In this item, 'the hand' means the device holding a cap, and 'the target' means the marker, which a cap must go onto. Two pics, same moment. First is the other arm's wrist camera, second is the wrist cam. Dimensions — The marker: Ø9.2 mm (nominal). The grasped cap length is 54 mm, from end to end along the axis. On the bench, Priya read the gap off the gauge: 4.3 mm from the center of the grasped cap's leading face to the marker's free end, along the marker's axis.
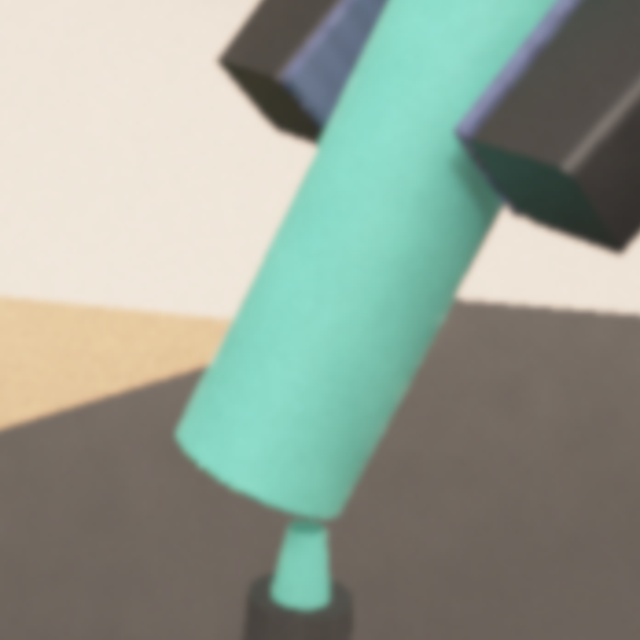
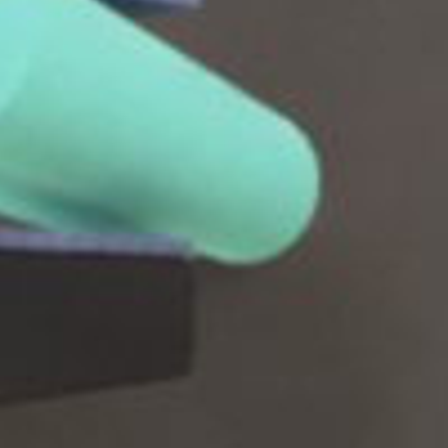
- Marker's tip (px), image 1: (306, 527)
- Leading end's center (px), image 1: (256, 473)
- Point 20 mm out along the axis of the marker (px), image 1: (330, 276)
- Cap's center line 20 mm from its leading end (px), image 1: (378, 237)
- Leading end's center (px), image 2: (247, 187)
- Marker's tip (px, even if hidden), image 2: (210, 161)
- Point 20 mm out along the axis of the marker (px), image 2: (202, 155)
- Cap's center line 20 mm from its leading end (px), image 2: (157, 143)
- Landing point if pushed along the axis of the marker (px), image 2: (247, 187)
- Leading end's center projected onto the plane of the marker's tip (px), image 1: (252, 524)

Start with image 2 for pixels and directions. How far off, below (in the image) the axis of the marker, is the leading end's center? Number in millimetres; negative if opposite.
2.4

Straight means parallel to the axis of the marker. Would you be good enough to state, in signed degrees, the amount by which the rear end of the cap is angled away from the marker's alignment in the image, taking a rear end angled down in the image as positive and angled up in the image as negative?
-9°

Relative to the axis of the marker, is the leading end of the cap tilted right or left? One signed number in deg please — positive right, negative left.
20

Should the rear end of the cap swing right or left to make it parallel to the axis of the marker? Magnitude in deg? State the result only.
20 degrees right

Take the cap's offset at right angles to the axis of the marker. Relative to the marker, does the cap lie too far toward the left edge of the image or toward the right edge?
It lies too far toward the right edge.

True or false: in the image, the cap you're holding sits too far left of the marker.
False

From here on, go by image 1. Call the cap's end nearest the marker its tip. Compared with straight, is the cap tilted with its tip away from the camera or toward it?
It's tilted with its tip toward the camera.

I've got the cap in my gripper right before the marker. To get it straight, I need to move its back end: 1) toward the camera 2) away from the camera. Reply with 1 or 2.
1
